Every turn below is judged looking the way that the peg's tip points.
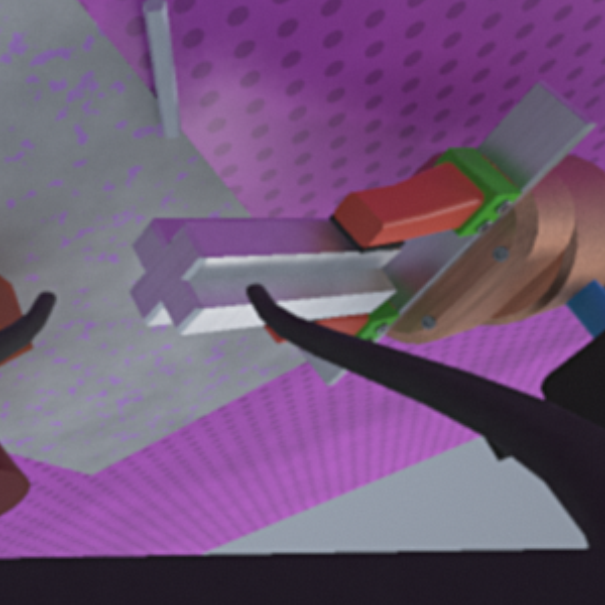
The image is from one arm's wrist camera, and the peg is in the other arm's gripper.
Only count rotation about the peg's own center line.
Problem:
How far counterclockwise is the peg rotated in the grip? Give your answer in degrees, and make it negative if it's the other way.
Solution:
6
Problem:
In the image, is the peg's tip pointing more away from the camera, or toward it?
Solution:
toward
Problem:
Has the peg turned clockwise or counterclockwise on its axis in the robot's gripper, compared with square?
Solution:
counterclockwise
